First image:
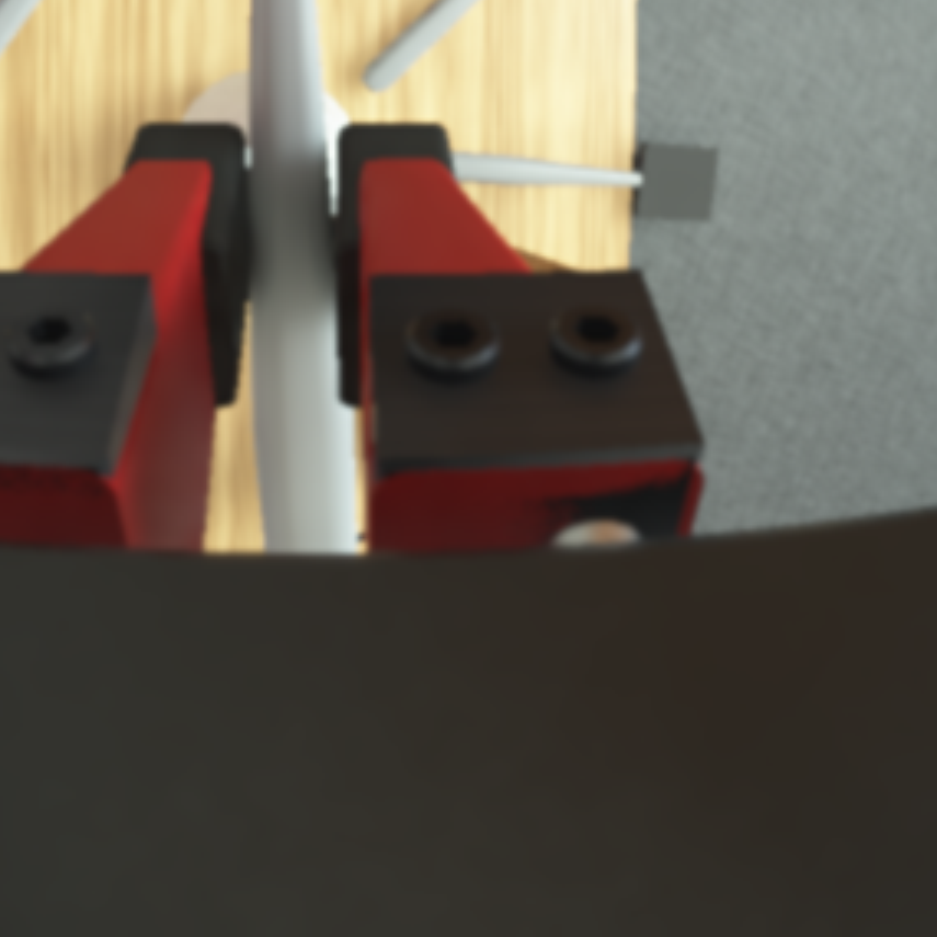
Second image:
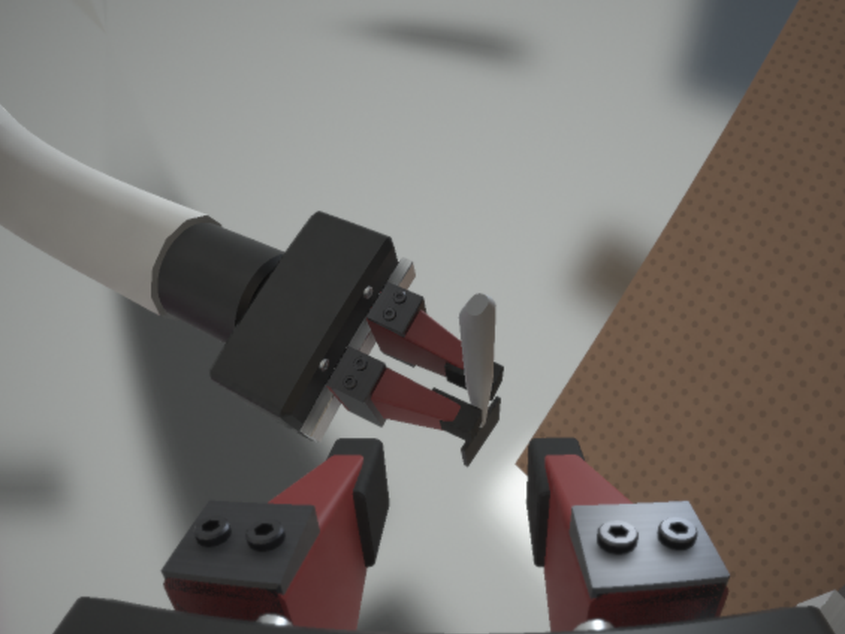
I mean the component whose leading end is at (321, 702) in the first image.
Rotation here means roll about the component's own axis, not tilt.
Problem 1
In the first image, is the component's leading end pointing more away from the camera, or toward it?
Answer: away

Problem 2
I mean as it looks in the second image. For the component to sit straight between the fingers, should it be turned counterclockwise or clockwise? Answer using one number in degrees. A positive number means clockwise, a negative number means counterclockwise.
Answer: -7.5
